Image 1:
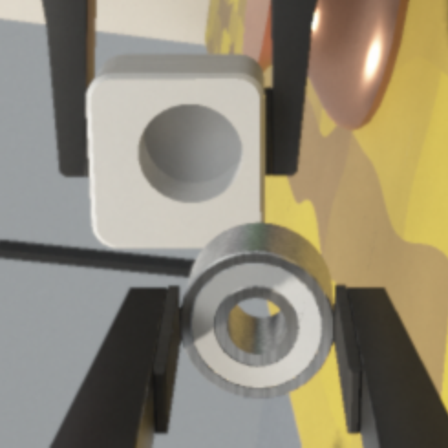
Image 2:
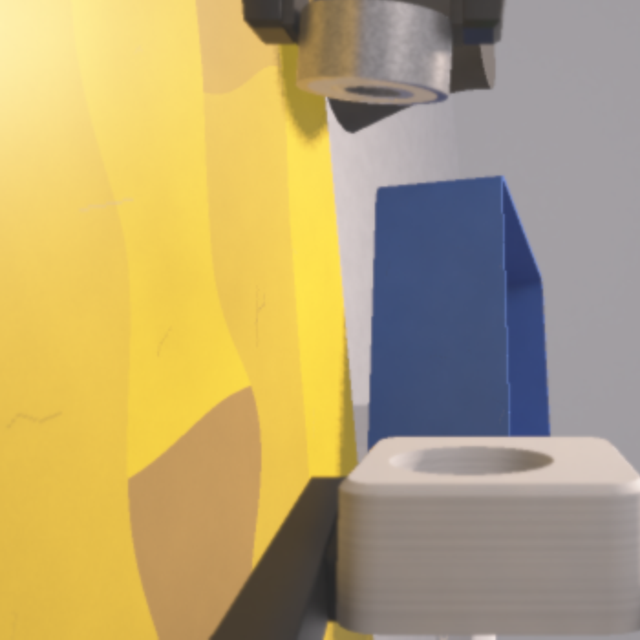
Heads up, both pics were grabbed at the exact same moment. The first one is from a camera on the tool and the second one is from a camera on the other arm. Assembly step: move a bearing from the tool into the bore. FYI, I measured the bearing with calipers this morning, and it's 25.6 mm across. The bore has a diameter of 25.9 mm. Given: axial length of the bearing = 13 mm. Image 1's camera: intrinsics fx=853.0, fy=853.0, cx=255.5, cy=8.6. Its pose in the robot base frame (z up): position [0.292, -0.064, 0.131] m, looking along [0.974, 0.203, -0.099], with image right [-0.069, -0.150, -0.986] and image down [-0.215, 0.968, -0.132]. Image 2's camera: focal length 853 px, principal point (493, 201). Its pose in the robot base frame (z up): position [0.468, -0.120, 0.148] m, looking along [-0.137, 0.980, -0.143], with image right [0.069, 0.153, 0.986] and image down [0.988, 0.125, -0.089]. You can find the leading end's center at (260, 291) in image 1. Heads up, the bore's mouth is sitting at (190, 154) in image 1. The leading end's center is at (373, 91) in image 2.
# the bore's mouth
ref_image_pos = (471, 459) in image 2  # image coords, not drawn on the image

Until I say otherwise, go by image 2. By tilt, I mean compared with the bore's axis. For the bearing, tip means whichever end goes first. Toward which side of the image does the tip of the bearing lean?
Left
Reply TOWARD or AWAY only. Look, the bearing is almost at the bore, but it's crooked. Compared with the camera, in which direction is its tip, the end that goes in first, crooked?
AWAY
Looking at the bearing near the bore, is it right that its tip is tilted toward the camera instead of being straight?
No
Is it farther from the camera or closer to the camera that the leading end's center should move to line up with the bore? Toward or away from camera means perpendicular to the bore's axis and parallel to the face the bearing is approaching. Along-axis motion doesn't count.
Closer
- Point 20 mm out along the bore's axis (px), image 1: (183, 187)
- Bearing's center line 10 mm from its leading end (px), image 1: (257, 318)
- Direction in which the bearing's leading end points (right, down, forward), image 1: [0.06, -0.13, 0.99]
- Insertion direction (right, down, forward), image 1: [0.00, -0.21, 0.98]
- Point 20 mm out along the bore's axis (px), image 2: (472, 331)
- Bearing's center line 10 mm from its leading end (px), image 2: (377, 33)
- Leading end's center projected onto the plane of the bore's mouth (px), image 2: (366, 457)
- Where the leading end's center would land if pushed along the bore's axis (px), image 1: (259, 162)
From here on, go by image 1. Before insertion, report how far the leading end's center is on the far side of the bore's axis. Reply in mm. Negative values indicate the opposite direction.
+1
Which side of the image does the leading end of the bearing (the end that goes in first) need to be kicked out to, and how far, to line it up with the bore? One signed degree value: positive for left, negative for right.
4°
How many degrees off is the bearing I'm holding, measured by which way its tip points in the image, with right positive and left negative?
4°
